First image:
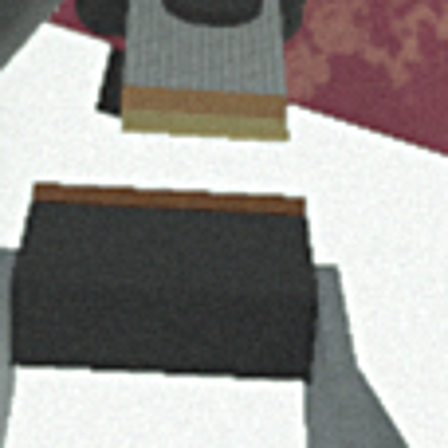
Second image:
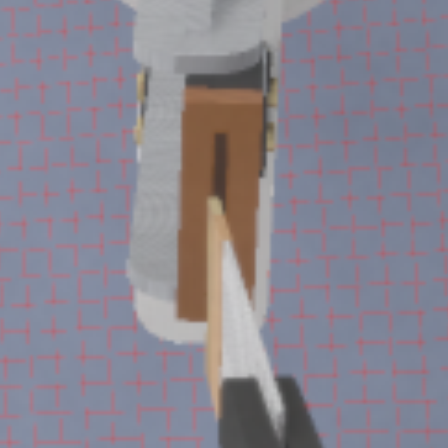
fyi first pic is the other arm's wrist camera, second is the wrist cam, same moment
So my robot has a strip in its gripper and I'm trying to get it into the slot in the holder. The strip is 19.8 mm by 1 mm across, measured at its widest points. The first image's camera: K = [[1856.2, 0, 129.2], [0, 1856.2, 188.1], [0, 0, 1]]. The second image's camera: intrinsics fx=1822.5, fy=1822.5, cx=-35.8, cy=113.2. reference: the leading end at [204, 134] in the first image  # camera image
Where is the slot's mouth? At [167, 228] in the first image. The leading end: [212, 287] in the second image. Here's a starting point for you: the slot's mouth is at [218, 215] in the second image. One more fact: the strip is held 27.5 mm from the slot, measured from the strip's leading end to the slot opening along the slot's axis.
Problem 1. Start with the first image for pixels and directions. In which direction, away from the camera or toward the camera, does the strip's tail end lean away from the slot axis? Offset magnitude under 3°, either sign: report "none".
toward
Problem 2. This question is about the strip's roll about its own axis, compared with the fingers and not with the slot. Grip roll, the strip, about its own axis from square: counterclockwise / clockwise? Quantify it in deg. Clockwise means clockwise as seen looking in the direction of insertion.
0.0°
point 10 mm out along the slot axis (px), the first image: [169, 190]
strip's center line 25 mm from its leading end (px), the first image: [204, 37]
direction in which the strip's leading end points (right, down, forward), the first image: [-0.03, 0.52, -0.85]
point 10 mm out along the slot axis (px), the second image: [216, 250]
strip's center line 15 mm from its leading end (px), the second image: [231, 358]
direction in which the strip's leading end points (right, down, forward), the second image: [0.00, -0.36, 0.93]
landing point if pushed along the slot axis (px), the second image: [218, 185]
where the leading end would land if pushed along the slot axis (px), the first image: [204, 231]
